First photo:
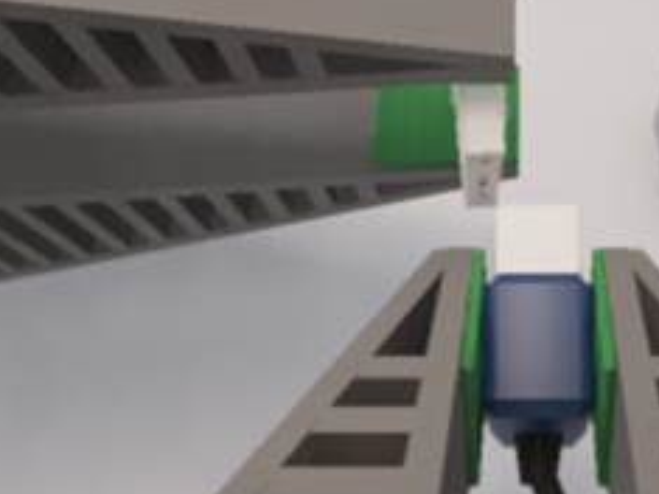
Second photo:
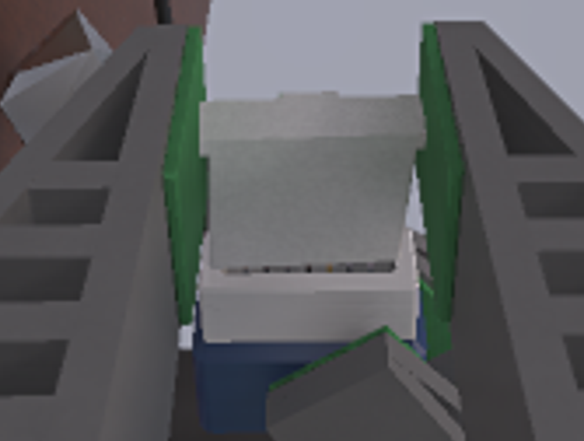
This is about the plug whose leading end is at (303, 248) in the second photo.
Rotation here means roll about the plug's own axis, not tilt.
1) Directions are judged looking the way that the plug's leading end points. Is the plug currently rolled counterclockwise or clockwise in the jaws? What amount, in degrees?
5° counterclockwise
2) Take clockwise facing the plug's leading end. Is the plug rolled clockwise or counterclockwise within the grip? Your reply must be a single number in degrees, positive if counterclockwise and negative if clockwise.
-5
